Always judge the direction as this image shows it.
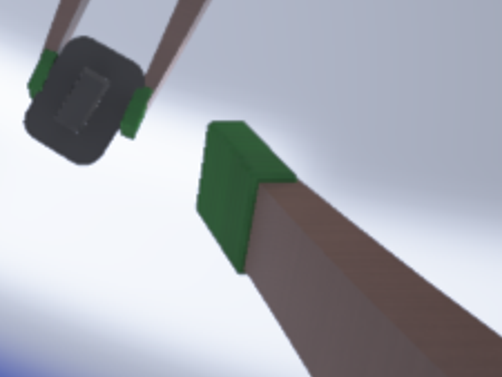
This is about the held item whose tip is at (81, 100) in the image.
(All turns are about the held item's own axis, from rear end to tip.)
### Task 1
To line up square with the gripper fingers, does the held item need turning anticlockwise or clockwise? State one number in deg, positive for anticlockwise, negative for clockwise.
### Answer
9
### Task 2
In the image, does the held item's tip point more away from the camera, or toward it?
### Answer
Toward
